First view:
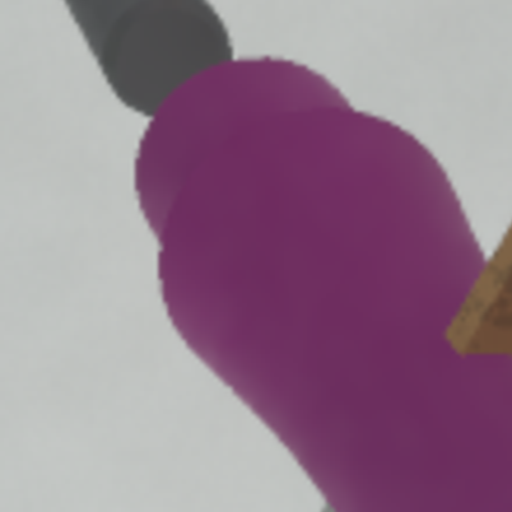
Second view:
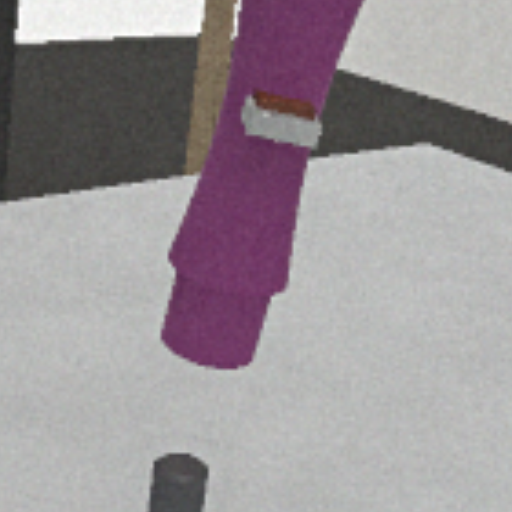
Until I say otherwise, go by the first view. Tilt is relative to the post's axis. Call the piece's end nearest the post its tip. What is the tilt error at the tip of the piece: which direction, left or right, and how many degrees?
Left, 5.1°

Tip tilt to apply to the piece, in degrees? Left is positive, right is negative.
-5.1°

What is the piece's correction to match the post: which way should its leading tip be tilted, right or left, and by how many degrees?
Right, 5.1 degrees

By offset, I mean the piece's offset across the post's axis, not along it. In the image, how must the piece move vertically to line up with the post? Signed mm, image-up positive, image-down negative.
+0.6 mm

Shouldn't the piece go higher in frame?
Yes

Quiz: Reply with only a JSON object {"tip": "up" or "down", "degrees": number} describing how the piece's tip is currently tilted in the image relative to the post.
{"tip": "up", "degrees": 5.1}

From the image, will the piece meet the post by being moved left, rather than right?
Yes

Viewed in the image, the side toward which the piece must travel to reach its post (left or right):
Left

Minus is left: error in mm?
1.2 mm
